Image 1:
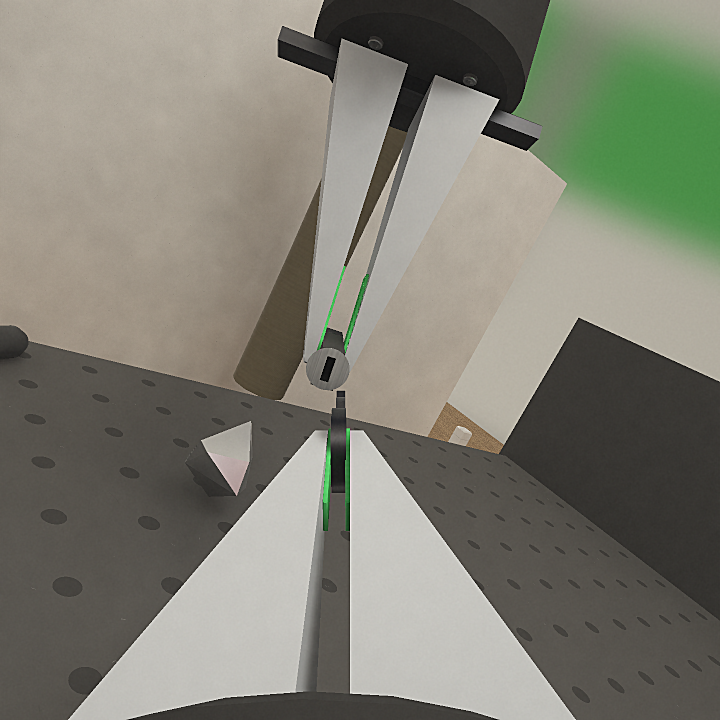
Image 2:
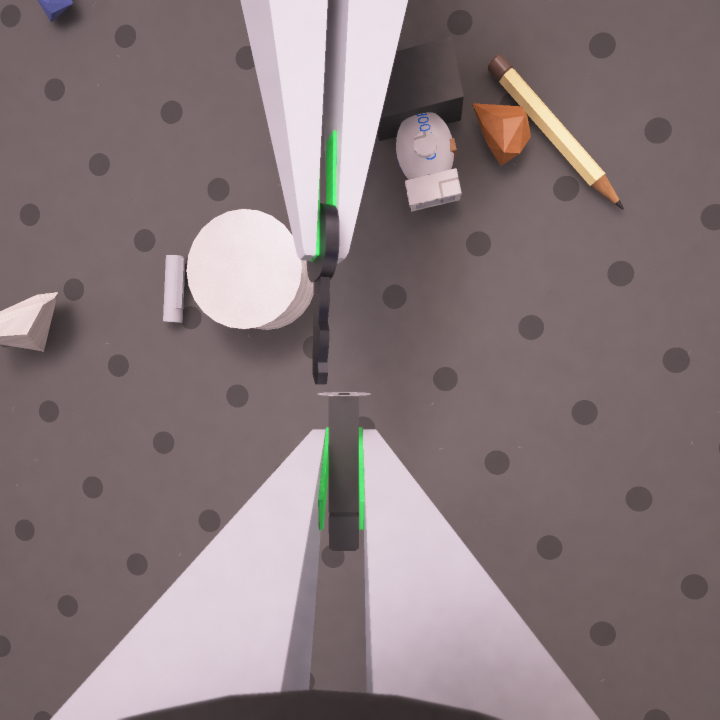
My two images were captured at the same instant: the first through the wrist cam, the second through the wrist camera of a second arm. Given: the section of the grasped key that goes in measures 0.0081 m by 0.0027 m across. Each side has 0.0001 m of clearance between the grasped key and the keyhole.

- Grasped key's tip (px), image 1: x=341, y=394
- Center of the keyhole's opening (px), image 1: x=327, y=369
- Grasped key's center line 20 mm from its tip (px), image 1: x=340, y=419
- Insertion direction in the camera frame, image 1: [-0.05, -0.24, 0.97]
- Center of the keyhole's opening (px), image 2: x=344, y=394
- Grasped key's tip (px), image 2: x=320, y=384
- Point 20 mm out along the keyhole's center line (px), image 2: x=344, y=317
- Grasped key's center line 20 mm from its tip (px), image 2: x=321, y=311
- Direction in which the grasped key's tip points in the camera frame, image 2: [0.00, 1.00, -0.07]
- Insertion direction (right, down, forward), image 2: [0.00, 1.00, 0.03]
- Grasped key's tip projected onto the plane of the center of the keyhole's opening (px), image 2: x=320, y=392
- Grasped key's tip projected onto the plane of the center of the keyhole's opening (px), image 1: x=340, y=392

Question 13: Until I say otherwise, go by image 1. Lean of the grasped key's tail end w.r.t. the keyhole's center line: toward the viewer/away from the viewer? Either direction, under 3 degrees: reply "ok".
Away

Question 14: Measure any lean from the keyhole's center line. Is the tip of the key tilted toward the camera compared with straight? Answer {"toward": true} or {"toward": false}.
{"toward": true}

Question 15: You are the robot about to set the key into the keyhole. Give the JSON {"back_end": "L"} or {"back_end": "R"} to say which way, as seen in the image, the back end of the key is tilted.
{"back_end": "L"}

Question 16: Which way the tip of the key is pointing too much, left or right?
It points too much to the right.

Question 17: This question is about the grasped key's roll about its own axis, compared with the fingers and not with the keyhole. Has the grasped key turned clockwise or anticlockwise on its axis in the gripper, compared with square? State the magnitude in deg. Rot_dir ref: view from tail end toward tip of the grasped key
0 degrees

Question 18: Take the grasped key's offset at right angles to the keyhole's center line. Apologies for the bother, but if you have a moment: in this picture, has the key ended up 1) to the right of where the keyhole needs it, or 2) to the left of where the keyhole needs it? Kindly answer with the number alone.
1

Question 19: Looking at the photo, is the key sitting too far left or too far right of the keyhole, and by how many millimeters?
Too far right, 4 mm

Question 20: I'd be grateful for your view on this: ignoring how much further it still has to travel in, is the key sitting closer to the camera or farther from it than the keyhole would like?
farther

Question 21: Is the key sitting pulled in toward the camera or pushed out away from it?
Pushed out away from the camera, 8 mm.

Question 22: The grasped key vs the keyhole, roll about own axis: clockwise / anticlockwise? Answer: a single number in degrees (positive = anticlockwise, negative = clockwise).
19

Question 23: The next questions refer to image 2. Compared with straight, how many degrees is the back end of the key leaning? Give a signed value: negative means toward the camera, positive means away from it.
+6°

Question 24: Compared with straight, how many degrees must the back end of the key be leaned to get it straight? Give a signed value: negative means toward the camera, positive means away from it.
-6°
